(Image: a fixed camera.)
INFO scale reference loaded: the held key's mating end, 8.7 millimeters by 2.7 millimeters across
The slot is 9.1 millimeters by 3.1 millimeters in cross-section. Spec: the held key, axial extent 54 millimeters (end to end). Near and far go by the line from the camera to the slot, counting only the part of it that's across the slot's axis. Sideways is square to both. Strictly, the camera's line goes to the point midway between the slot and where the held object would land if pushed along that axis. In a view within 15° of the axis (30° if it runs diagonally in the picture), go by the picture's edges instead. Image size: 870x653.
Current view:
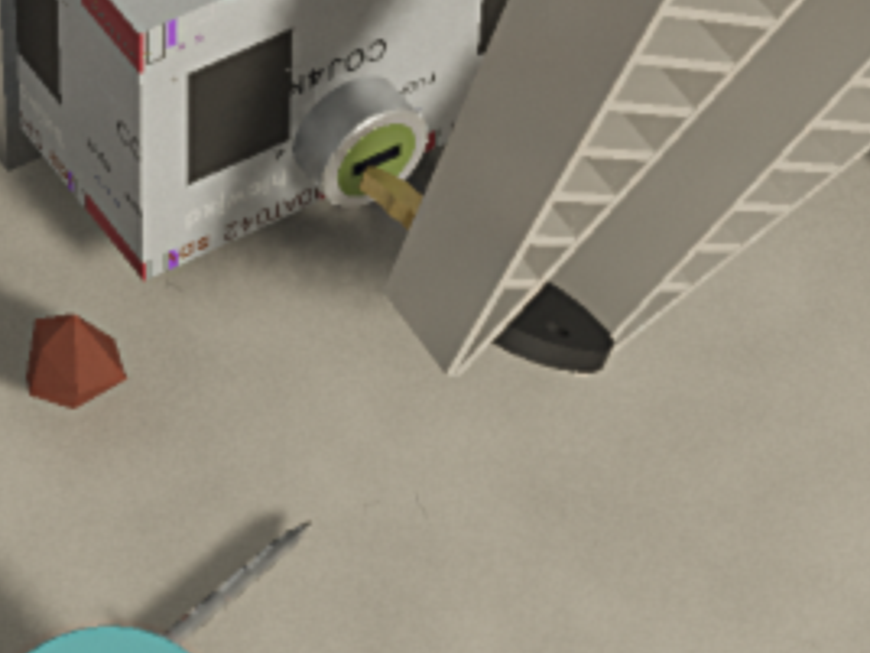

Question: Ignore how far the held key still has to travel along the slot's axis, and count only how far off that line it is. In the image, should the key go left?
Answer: No
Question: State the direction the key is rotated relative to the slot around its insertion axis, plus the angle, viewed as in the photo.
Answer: clockwise, 35.5°
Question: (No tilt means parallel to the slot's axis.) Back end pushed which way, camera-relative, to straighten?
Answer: Away from the camera.
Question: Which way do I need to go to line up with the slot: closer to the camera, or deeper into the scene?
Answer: Deeper into the scene.
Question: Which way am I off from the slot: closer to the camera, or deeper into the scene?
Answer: Closer to the camera.
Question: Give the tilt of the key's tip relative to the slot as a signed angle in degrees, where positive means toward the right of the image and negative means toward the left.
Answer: -4.8°
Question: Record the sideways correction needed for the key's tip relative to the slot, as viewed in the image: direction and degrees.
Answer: Right, 4.8°
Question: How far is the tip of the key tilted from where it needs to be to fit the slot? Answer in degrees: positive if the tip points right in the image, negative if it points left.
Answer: -4.8°
